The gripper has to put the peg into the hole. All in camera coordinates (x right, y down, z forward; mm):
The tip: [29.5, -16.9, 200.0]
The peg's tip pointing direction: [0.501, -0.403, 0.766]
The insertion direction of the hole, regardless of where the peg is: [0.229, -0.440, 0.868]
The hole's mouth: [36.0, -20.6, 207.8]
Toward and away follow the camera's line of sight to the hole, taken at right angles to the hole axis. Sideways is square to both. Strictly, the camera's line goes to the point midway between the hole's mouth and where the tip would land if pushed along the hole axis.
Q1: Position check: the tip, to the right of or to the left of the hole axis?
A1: left
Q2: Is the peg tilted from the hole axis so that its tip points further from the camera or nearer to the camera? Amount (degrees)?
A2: nearer, 3°
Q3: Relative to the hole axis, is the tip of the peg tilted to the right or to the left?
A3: right
